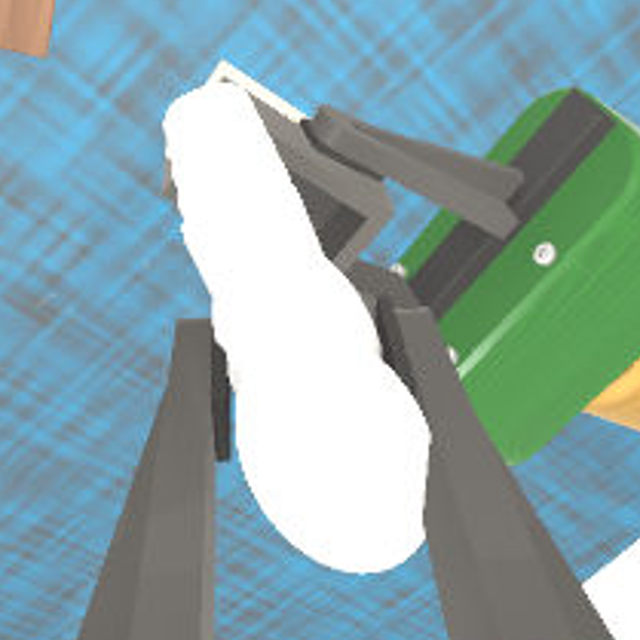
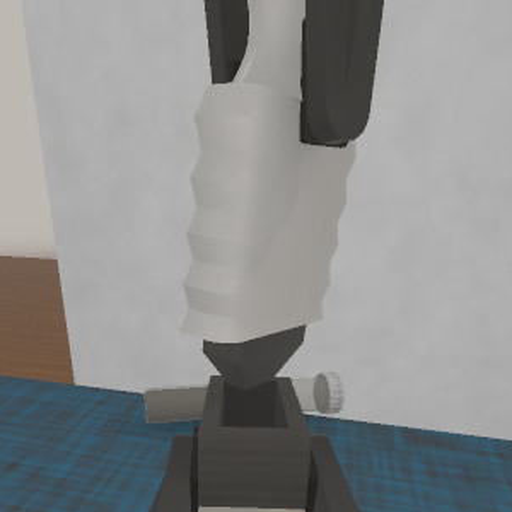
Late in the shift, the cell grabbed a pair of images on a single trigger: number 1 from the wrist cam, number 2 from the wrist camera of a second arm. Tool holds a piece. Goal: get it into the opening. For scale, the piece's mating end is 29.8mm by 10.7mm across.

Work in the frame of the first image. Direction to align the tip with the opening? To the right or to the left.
right

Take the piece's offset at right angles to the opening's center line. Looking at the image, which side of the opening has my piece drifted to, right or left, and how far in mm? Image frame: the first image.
Left, 7 mm

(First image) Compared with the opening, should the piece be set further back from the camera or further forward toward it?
Further back

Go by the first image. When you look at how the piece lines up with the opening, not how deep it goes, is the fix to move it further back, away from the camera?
Yes

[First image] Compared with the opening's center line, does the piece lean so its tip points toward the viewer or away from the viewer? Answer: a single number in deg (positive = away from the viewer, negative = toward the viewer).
2.2

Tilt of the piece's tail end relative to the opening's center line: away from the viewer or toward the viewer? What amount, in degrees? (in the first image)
2.2 deg toward

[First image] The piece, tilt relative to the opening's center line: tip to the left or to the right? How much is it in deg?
6.3 deg left

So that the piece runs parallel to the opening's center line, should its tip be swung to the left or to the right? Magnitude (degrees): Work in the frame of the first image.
6.3 deg right

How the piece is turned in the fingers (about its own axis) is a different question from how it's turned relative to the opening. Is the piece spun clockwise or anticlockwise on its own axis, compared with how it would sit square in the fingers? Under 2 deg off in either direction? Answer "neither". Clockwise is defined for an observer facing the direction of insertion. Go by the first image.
anticlockwise

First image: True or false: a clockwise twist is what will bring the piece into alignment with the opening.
False

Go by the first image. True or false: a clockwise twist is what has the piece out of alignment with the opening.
True

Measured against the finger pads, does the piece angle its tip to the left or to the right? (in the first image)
left
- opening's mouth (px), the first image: (280, 204)
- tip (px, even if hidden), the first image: (240, 183)
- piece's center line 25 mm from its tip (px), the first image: (261, 241)
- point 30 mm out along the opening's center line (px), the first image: (294, 287)
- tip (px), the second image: (251, 381)
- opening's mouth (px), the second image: (251, 400)
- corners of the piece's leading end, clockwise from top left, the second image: (229, 384), (257, 373), (272, 378), (245, 390)
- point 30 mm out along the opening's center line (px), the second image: (256, 267)
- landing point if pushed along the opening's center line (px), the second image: (251, 388)
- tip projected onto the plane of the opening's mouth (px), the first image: (240, 179)
